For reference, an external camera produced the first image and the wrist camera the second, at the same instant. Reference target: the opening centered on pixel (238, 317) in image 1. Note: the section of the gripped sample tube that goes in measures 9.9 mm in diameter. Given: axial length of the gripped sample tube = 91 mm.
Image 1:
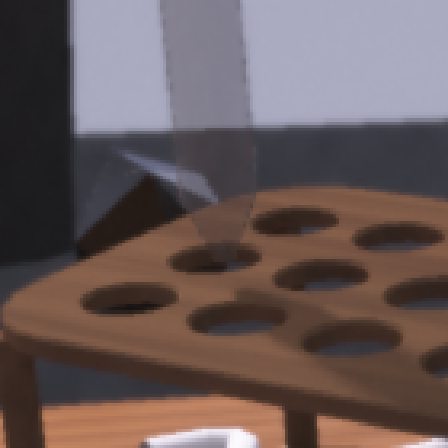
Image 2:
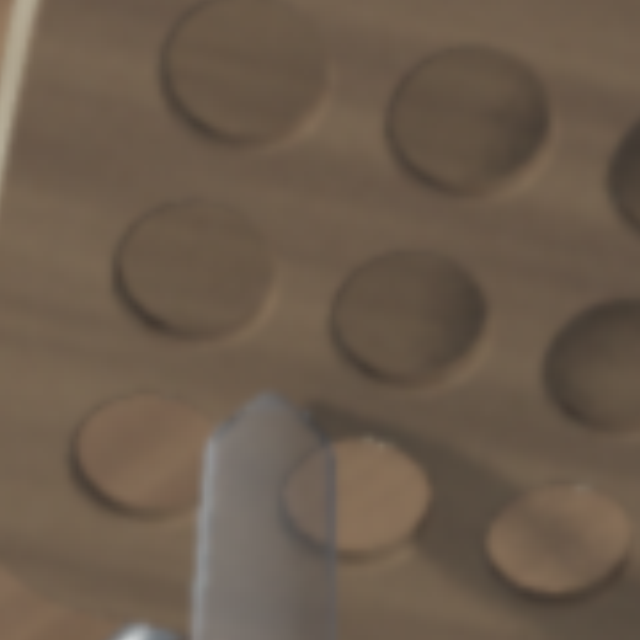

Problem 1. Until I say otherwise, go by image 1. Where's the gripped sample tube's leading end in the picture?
(224, 260)
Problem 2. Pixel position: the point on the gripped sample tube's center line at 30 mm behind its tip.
(203, 31)
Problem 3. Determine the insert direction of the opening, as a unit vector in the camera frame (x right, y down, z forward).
[0.06, 0.94, 0.34]
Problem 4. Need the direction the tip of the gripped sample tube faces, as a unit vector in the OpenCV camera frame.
[0.06, 0.94, 0.34]
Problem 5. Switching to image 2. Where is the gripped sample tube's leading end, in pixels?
(272, 404)
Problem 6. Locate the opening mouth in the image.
(357, 506)
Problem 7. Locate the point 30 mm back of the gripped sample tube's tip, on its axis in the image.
(264, 623)
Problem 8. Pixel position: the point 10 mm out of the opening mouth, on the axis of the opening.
(358, 575)
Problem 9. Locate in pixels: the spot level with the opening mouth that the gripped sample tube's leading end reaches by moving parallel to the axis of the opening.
(272, 384)
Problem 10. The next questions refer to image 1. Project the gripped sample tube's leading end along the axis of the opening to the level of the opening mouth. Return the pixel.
(226, 283)
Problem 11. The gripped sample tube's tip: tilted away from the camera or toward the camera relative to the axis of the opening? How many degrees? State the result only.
0.0°
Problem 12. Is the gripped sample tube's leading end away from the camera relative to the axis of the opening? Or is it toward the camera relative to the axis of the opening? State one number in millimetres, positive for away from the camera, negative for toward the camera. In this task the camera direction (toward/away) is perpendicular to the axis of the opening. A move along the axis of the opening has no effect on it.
13.4
